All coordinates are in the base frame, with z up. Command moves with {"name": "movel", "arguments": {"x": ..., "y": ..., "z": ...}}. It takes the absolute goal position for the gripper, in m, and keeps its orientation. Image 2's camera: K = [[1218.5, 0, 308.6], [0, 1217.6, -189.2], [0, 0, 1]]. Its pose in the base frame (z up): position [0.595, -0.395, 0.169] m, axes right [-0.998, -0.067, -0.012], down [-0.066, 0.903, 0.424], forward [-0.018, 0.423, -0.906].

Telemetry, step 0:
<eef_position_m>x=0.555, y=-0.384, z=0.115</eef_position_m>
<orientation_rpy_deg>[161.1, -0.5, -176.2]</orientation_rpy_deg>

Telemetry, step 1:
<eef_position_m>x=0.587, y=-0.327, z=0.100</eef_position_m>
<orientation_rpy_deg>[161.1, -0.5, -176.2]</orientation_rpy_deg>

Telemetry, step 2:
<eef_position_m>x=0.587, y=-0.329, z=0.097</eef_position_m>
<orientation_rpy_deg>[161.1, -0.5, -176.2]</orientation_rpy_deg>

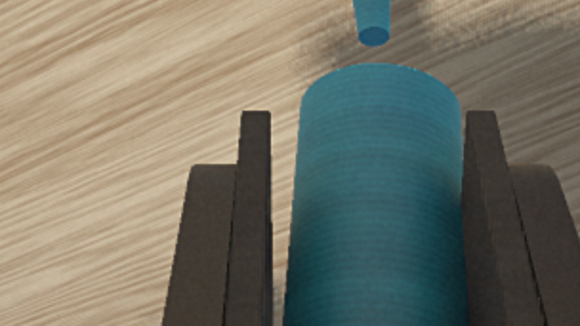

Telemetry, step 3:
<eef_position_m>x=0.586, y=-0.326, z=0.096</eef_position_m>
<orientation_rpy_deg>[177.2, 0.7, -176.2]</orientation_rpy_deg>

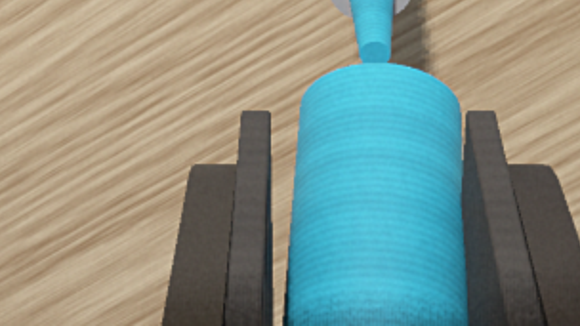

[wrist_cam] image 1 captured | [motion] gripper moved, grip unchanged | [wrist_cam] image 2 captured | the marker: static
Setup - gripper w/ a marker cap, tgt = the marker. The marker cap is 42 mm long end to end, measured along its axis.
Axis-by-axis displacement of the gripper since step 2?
x=-0.001, y=0.003, z=-0.001
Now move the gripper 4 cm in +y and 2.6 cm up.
{"name": "movel", "arguments": {"x": 0.586, "y": -0.286, "z": 0.122}}
